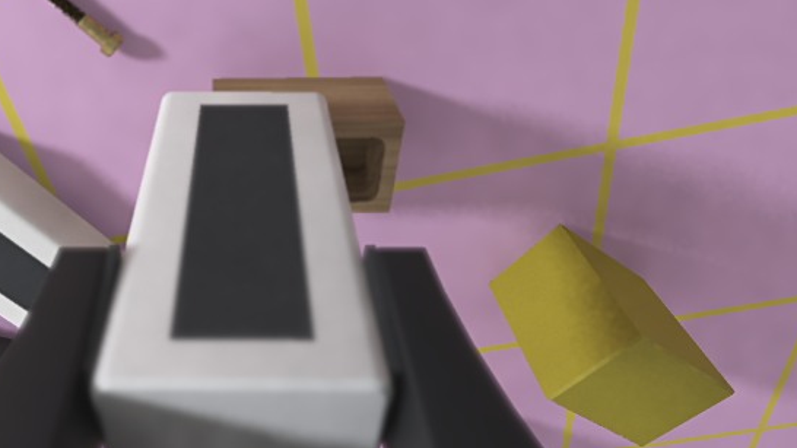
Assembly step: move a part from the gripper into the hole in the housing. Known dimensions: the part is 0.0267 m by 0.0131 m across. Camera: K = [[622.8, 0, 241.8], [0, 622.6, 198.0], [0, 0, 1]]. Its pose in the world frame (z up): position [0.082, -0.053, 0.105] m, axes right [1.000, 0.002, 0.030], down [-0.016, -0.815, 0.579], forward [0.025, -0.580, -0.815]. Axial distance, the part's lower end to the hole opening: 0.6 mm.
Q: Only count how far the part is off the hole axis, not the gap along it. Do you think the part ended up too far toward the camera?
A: Yes
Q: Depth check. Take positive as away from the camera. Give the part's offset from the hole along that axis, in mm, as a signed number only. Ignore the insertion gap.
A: -11.4
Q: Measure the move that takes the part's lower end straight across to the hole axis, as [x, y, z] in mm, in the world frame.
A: [11.0, -9.8, 0.0]
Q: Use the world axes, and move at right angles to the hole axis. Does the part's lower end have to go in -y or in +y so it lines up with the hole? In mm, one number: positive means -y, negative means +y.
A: 9.8
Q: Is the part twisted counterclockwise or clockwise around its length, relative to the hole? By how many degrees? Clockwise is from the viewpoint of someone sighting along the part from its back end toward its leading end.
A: 0 degrees
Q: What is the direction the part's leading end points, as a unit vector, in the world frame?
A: [0.04, 0.00, -1.00]
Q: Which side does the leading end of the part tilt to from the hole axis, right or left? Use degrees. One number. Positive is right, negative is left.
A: 2
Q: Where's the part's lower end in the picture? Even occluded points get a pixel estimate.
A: [244, 125]
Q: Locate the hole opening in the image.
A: [305, 172]
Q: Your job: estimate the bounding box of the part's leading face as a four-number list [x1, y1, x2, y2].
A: [166, 93, 322, 156]
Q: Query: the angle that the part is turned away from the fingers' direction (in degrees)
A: 5
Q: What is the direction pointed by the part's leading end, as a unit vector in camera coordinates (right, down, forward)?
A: [0.01, -0.58, 0.81]
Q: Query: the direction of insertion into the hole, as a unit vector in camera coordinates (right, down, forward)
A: [-0.03, -0.58, 0.81]
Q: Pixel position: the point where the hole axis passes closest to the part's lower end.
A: [306, 173]
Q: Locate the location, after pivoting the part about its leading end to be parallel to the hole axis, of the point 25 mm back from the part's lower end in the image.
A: [250, 215]
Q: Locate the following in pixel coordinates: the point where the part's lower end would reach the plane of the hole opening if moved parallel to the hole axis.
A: [243, 124]
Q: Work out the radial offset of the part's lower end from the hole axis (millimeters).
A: 14.8
